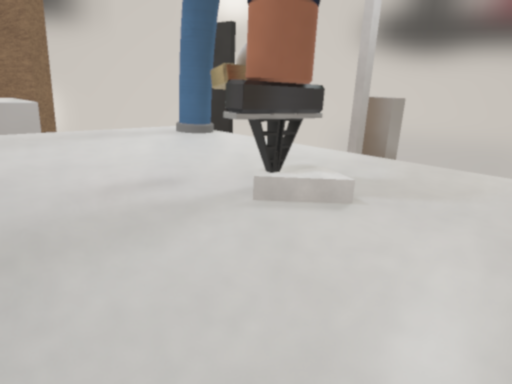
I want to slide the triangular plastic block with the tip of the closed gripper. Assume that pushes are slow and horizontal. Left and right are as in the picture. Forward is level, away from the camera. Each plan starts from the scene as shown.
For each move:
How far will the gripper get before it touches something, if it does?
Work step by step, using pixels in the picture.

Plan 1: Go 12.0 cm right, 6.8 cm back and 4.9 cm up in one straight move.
Path of the gripper's tip: (273, 171) to (405, 143)
Height above the table: 1.4 cm to 6.3 cm
Nothing is in the way.
Answer: All the way

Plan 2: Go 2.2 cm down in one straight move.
Path of the gripper's tip: (273, 171) to (271, 189)
Height above the table: 1.4 cm to -0.8 cm
After 1.5 cm, a finger hits the table at (271, 182).
Answer: About 1.5 cm
